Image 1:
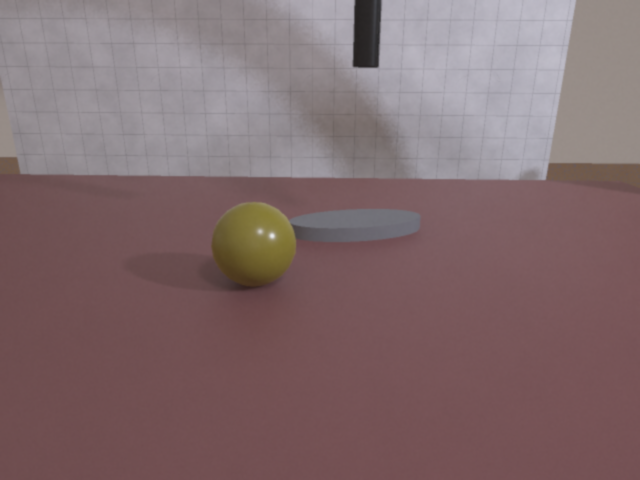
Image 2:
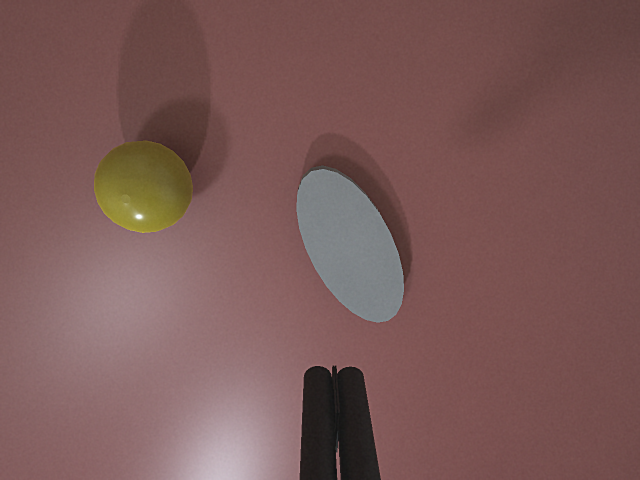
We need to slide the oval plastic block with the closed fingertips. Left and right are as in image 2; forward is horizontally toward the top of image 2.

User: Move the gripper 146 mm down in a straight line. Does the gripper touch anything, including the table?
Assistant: Yes
